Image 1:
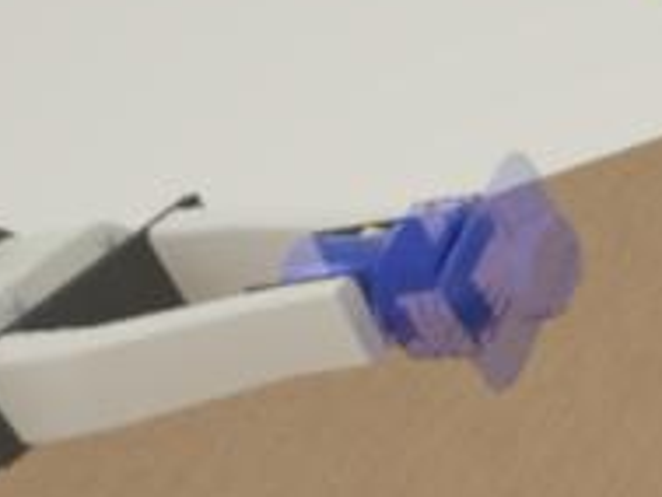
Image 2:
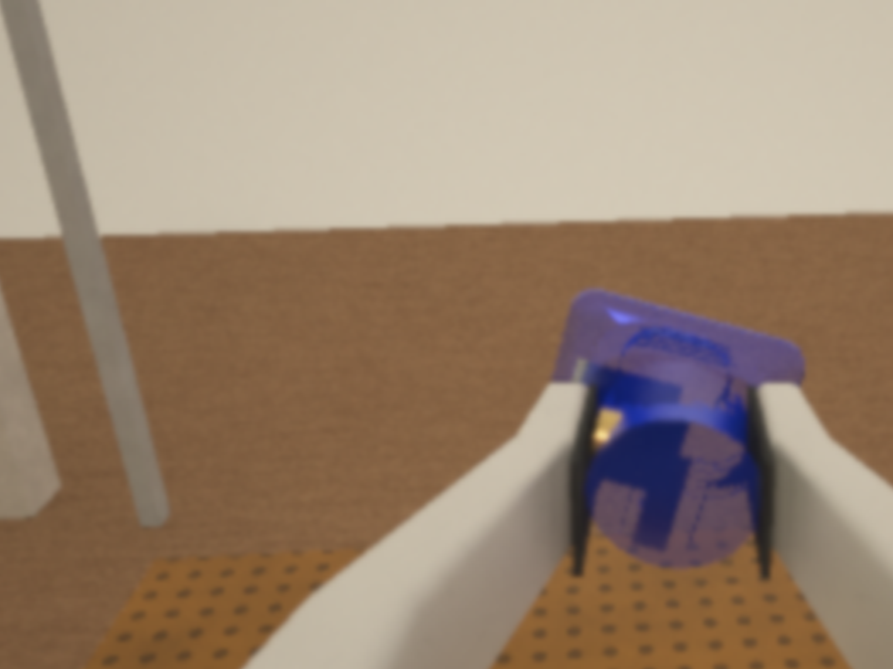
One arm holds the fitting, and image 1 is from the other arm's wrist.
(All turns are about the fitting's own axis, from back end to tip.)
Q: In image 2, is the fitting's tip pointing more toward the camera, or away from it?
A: away
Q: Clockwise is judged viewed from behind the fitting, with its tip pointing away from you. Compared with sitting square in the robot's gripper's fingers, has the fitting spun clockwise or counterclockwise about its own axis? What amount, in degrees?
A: 15° clockwise
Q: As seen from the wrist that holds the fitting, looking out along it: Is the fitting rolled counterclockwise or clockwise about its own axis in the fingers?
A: clockwise
